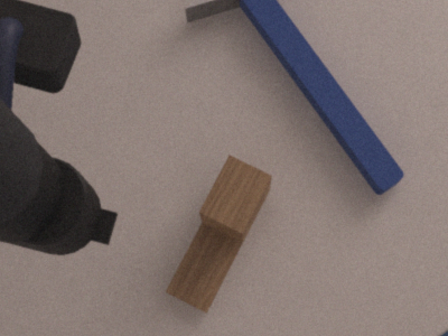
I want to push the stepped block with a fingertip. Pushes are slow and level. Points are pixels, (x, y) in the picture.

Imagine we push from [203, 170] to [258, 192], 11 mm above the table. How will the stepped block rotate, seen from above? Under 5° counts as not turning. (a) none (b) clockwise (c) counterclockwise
b
